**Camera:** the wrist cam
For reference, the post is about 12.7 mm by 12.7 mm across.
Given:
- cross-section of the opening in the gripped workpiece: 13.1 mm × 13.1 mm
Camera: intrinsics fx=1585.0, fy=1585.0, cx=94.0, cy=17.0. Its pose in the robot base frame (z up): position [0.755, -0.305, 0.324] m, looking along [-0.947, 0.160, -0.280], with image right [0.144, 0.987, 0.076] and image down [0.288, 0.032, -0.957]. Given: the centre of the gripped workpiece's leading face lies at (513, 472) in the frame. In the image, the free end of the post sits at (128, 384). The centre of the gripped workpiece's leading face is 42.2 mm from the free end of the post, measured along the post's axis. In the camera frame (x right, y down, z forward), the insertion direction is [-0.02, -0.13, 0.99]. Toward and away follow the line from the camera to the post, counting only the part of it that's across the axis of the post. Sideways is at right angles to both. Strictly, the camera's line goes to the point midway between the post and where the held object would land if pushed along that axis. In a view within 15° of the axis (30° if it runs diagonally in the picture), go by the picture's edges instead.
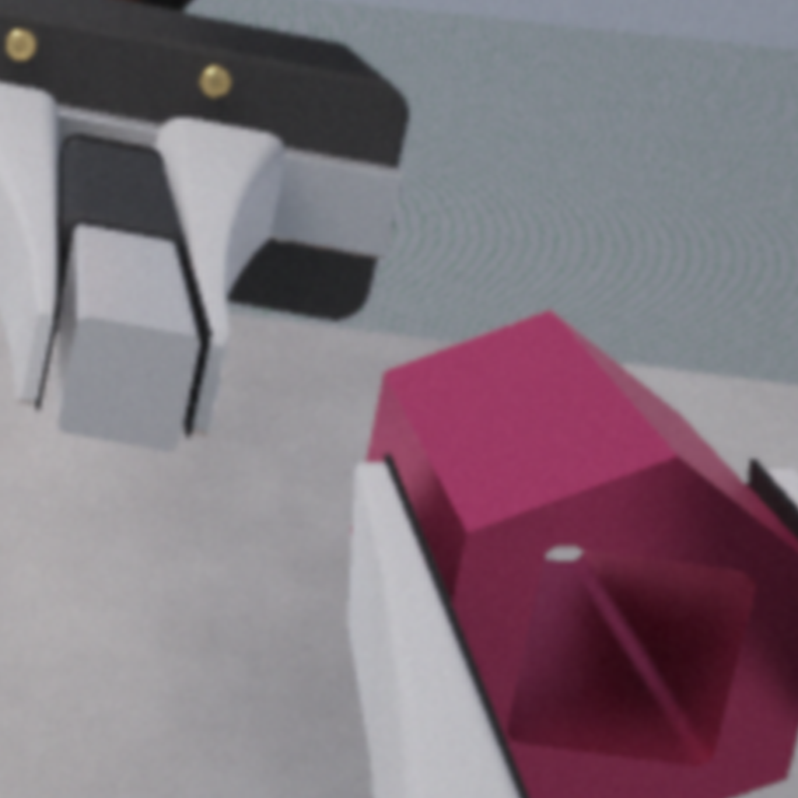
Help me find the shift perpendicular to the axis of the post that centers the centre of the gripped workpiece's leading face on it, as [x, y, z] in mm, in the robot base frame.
[-2.0, -26.8, -10.7]
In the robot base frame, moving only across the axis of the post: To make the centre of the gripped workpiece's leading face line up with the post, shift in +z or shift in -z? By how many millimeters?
11 mm -z
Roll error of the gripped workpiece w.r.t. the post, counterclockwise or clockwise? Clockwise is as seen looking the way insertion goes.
counterclockwise
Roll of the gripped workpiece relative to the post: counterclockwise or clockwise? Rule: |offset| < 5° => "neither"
neither
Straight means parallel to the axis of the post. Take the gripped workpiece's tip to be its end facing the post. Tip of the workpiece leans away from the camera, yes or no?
No
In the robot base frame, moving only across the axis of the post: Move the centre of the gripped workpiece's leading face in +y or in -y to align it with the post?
-y
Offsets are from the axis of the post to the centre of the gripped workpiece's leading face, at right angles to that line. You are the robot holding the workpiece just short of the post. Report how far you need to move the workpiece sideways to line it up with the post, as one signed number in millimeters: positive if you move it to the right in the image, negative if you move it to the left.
-29 mm
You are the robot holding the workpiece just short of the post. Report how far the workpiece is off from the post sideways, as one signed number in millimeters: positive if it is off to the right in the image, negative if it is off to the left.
+29 mm
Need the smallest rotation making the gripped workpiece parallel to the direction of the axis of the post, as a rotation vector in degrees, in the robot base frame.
[0, -2, 0]
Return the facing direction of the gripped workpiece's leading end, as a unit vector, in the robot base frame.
[-0.99, 0.13, -0.11]
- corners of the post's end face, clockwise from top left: (79, 314), (200, 336), (176, 453), (55, 431)
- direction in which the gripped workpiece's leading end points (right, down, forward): [-0.03, -0.17, 0.98]
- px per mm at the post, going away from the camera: 9.4
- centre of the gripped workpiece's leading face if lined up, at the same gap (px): (150, 584)
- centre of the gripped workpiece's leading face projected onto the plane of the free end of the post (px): (397, 300)
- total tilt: 2°
